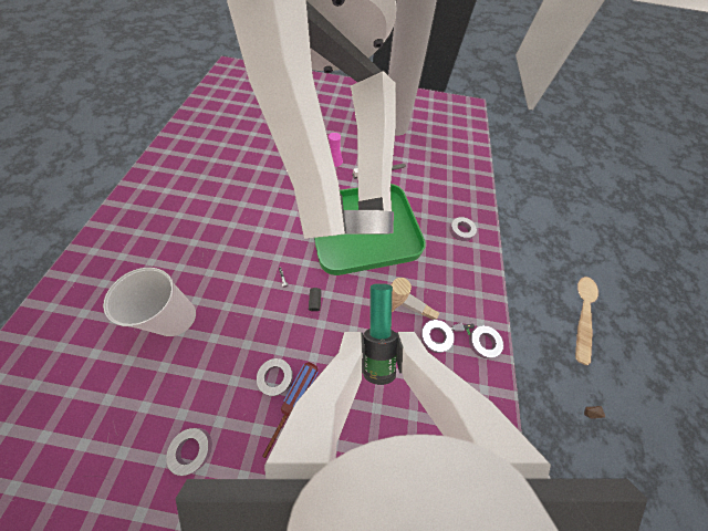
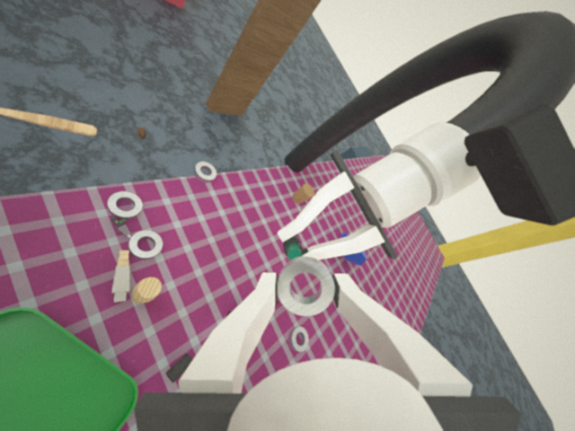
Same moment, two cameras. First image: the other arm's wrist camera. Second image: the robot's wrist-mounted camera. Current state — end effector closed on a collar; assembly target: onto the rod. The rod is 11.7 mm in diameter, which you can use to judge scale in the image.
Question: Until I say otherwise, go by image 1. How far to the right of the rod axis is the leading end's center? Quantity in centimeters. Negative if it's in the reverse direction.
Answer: -1.4
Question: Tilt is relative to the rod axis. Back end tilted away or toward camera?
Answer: away
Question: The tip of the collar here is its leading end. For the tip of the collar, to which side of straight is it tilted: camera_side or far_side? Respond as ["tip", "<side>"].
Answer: ["tip", "camera_side"]
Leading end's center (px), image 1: (355, 233)
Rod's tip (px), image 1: (381, 286)
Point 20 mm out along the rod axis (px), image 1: (382, 249)
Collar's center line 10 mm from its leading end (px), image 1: (355, 213)
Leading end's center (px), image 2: (305, 282)
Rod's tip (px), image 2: (294, 255)
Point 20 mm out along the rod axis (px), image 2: (296, 262)
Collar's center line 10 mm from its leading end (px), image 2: (305, 288)
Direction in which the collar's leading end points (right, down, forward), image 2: [0.06, -0.10, 0.99]
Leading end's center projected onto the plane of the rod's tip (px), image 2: (301, 270)
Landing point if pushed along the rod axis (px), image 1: (355, 286)
